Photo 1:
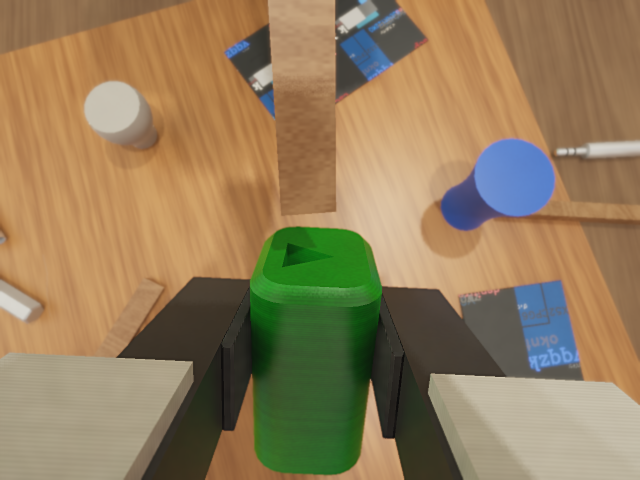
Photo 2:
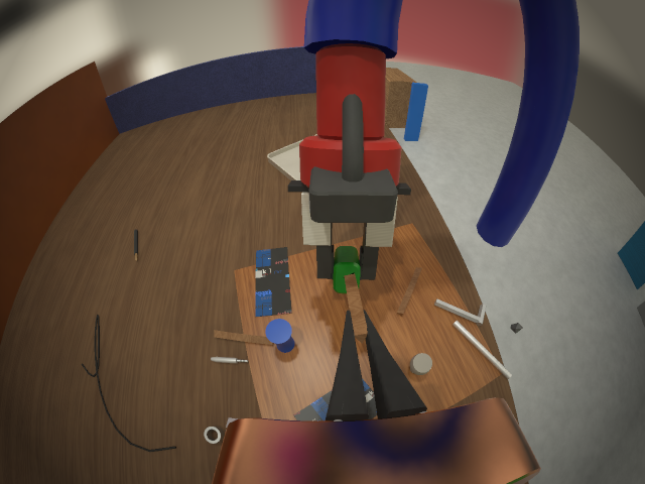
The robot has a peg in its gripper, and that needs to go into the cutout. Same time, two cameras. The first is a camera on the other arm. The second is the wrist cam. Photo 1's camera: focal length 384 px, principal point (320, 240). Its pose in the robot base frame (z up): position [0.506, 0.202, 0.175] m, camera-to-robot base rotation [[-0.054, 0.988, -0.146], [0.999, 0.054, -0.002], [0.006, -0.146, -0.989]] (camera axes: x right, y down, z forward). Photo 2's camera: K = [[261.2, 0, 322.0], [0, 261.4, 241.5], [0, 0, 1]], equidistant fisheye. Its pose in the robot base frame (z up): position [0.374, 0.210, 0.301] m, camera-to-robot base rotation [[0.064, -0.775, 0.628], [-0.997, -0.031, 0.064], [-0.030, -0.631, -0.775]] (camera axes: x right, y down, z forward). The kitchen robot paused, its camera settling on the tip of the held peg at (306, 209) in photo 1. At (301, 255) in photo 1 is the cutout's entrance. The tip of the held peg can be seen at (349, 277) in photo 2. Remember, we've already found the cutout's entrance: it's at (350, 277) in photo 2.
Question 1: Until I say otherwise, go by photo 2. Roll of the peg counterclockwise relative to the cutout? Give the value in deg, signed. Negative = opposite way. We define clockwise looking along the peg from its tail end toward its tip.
-19

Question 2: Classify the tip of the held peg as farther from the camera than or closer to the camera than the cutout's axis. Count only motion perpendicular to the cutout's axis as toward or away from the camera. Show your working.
Photo 2: tip at (349, 277), cutout at (350, 277)
Photo 1: tip at (306, 209), cutout at (301, 255)
Let g be the gap along the axis, d the offset away from photo 2's camera, and s the offset to the right in photo 2
s ≈ -0.3 mm
In photo 2 it looks -0.4 mm out along the axis: 0.46 g + 0.89 d = -0.4
In photo 1 it looks 7.9 mm out along the axis: 0.9 g + 0.43 d - 0.02 s = 7.9
Solving: g = 11.9 mm, d = -6.6 mm
So: Closer

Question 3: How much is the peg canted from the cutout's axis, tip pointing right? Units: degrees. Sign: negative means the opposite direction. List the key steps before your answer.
Tip at (349, 277)
50 mm back along its center line: (356, 312)
If it were straight, that would be at (351, 310)
The difference has a component of 4.9 px right
At about 1.45 px/mm, that's 4.9 / 1.45 = 3.4 mm
Its tail end leans asin(3.4 / 50) = 4° that way, so its tip points left
So: -4

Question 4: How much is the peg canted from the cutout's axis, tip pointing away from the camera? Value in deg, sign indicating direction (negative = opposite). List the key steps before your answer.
If it were straight, the peg would be seen about 27° from end-on
It's seen about 29° from end-on
Its tail end leans 29 - 27 = 2° farther from the camera, so its tip points closer to the camera
So: -2

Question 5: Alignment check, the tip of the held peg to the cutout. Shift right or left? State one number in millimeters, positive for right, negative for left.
0.3

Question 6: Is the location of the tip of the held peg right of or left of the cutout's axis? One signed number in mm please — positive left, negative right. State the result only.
0.3

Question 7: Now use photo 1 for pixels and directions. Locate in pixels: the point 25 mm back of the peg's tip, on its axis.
(300, 48)

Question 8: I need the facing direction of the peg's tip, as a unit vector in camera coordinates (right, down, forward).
[0.02, 0.93, 0.37]

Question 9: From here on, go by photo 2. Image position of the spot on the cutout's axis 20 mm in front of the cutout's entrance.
(350, 288)

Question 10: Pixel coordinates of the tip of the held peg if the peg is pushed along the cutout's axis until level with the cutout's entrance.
(349, 271)

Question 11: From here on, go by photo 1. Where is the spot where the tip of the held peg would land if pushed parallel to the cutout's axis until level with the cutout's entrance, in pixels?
(304, 270)

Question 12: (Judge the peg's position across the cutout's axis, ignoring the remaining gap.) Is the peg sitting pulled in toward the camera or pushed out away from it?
Pulled in toward the camera, 6.5 mm.

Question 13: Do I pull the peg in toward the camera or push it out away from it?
Push it out away from the camera, 6.5 mm.

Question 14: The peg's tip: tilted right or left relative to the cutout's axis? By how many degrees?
Right, 4°

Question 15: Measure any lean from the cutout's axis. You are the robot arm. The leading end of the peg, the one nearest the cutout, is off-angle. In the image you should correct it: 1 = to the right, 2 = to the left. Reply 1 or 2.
2

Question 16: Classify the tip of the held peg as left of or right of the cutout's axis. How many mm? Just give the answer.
Right, 0.6 mm

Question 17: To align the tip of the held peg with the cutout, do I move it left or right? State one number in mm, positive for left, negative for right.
0.6
